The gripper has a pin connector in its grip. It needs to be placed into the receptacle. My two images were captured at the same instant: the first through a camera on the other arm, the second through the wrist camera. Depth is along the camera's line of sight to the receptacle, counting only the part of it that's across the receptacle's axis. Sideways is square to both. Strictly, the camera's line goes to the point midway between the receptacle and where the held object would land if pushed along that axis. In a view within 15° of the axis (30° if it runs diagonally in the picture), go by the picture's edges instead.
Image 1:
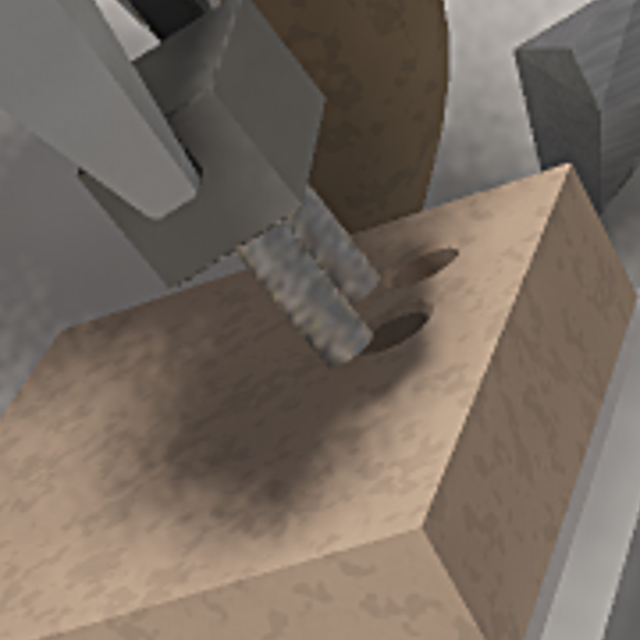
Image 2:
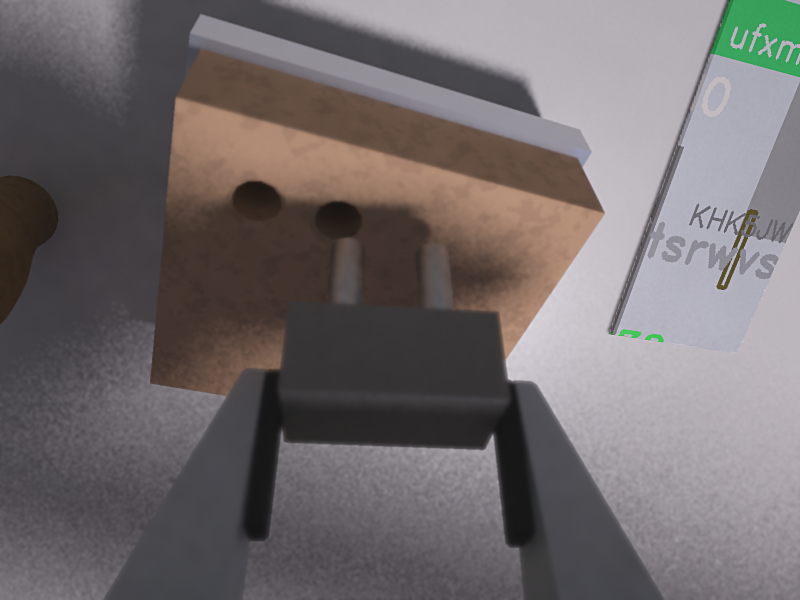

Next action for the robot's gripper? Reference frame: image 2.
Swing the pin connector's rear end 9° to the near side, pivoting on its tip. Twist it 13° clockwise, as seen from its rear end. Shift the pin connector 13.4 mm left and 2.0 mm to the near side. Then guide it straight in.
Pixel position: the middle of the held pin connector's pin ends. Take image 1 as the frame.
(354, 319)
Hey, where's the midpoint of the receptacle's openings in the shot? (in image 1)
(406, 294)
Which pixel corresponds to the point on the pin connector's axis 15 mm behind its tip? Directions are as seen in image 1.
(247, 185)
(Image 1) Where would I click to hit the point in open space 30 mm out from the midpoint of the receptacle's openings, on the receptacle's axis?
(251, 10)
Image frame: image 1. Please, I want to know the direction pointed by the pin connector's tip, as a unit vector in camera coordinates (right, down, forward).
[0.52, 0.75, 0.41]
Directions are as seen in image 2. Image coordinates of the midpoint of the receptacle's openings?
(298, 214)
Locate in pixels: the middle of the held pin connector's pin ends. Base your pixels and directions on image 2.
(390, 251)
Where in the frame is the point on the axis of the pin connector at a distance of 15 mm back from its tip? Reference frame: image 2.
(390, 340)
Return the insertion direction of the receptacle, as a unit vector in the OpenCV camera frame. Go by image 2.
[-0.03, -0.68, 0.73]
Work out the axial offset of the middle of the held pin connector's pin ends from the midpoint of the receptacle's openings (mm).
5.2 mm
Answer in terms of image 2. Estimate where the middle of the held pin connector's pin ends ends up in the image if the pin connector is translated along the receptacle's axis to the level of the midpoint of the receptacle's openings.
(389, 229)
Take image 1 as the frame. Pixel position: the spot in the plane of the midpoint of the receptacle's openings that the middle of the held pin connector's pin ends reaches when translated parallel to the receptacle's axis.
(381, 368)
